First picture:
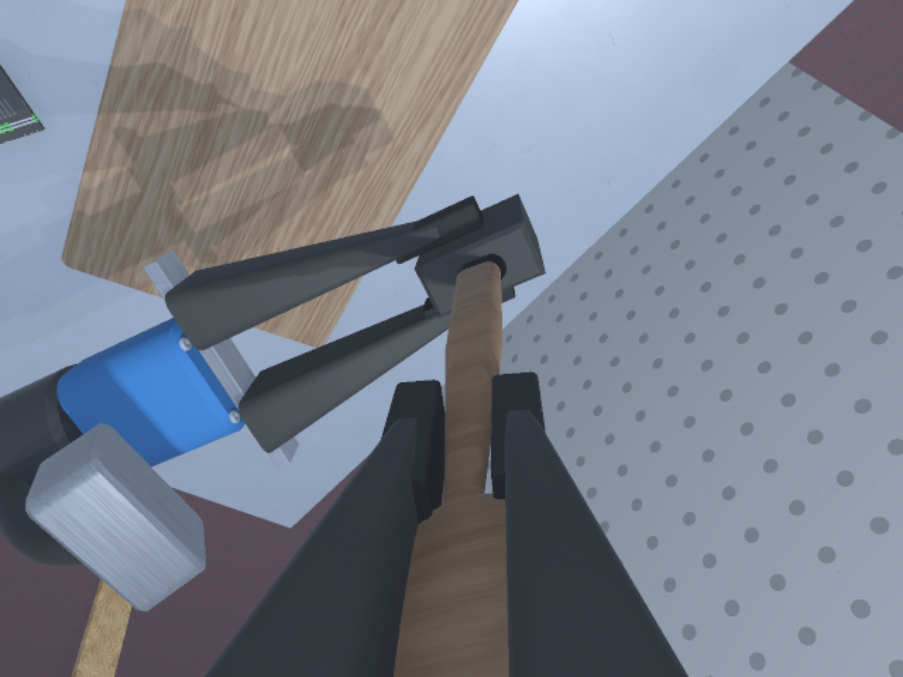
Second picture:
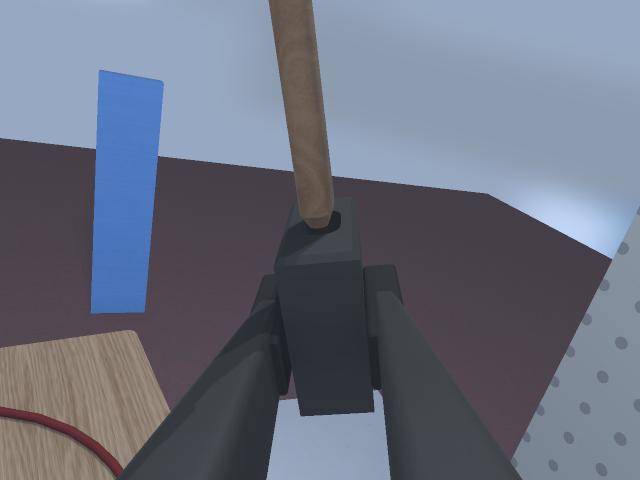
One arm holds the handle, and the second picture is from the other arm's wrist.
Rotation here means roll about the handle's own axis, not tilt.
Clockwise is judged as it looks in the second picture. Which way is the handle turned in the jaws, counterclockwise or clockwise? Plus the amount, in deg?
counterclockwise, 16°

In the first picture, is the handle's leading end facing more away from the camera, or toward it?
away

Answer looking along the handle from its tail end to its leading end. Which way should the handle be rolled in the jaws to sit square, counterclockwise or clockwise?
clockwise

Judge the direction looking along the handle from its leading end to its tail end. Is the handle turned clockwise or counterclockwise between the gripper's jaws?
clockwise

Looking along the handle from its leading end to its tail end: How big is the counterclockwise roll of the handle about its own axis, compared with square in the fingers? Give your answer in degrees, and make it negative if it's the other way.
-16
